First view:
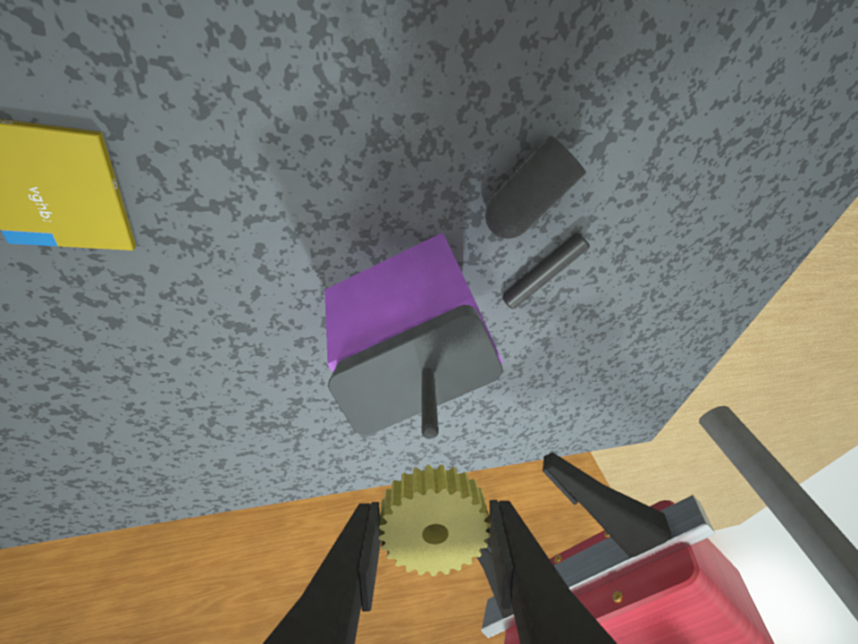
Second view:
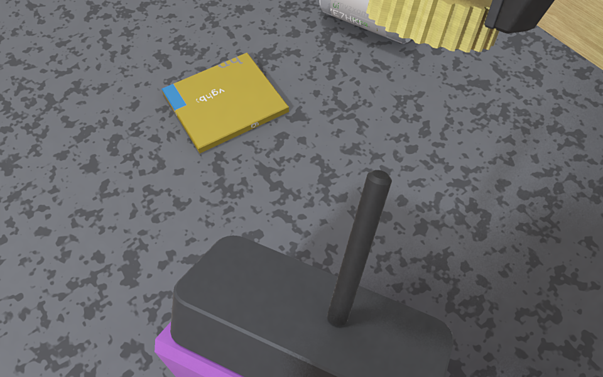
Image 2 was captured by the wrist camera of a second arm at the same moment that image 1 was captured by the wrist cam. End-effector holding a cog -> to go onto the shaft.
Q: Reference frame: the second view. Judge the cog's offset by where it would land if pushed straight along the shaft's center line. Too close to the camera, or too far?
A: Too far.
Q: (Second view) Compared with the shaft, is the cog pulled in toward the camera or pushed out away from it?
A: Pushed out
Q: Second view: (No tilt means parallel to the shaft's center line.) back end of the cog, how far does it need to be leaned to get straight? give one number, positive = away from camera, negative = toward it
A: +2.5°
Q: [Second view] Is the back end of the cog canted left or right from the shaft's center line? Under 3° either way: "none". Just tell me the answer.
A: none
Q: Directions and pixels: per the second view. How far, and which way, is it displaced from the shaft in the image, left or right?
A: 1 mm right
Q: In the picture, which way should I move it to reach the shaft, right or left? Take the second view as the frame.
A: left
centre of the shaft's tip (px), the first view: (430, 433)
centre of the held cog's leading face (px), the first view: (433, 507)
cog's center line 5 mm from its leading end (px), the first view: (434, 521)
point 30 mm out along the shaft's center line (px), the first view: (432, 486)
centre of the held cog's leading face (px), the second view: (429, 25)
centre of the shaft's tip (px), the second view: (380, 174)
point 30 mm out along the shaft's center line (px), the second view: (411, 70)
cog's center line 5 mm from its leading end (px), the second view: (436, 4)
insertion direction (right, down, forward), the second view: [-0.18, 0.83, 0.52]
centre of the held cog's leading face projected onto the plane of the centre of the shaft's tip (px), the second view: (384, 172)
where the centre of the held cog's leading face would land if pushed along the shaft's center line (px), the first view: (430, 429)
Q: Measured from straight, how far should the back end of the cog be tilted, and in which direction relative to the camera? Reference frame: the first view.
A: 1.8°, toward the camera
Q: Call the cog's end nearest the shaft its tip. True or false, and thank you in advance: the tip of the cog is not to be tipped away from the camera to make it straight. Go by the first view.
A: False
